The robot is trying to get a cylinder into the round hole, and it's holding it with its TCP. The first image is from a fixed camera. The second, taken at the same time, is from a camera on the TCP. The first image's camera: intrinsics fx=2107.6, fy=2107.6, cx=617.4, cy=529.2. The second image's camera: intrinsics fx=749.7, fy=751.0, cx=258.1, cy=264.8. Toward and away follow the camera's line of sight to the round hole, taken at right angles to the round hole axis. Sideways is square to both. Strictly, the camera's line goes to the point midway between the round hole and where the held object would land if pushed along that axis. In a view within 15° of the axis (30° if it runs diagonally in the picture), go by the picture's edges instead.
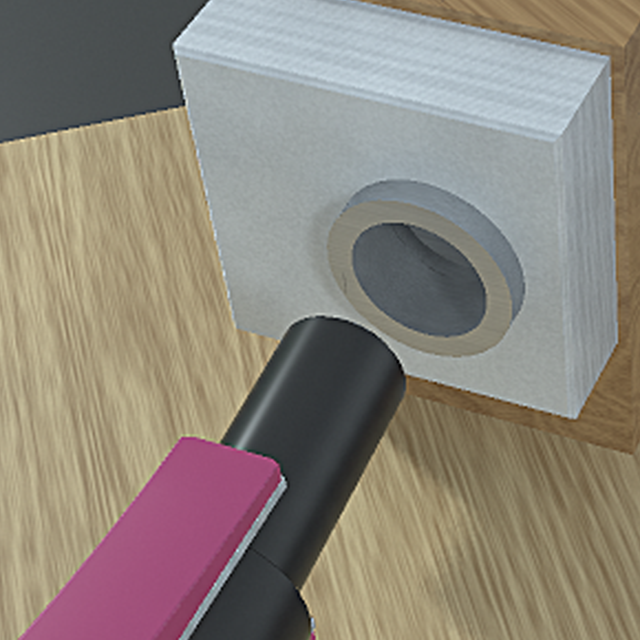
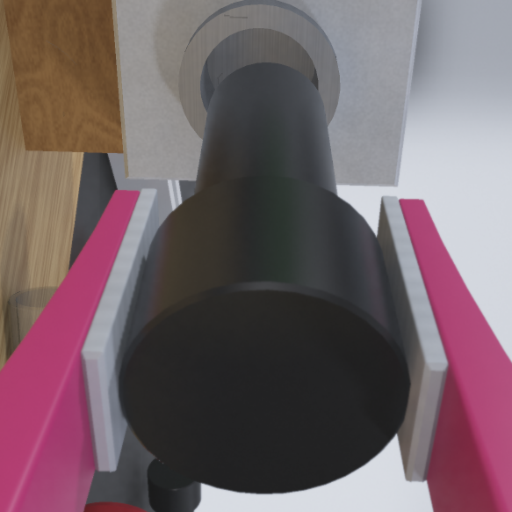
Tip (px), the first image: [347, 360]
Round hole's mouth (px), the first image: [418, 281]
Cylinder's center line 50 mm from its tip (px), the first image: [207, 608]
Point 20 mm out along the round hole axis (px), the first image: [363, 366]
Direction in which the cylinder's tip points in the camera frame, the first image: [0.30, -0.72, 0.63]
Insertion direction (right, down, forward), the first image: [0.36, -0.71, 0.60]
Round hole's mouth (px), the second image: [259, 88]
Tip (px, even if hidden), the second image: [266, 116]
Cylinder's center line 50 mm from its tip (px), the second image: [265, 293]
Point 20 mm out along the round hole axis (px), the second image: [256, 124]
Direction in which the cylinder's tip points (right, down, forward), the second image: [0.01, -0.57, 0.82]
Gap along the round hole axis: 21 mm
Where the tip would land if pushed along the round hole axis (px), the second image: [268, 78]
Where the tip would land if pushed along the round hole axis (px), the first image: [406, 270]

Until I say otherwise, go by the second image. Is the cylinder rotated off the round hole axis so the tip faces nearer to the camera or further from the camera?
Nearer

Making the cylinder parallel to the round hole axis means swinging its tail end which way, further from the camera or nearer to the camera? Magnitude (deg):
Nearer, 4 deg

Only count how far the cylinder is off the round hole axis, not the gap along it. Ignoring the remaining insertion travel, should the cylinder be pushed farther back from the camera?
Yes.

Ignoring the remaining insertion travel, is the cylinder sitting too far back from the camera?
No.

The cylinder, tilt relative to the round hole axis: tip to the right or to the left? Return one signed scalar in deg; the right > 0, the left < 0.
-1

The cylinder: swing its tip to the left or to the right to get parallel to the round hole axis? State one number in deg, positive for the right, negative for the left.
1

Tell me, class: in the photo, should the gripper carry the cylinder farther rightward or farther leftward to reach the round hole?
It should carry it farther leftward.

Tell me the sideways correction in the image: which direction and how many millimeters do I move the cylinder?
Left, 2 mm

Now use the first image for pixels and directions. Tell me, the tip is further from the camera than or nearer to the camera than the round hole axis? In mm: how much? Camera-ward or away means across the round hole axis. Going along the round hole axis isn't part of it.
Nearer, 1 mm

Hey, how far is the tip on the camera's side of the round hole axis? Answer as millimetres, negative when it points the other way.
1

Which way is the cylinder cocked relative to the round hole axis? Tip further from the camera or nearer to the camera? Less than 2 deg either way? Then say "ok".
Further
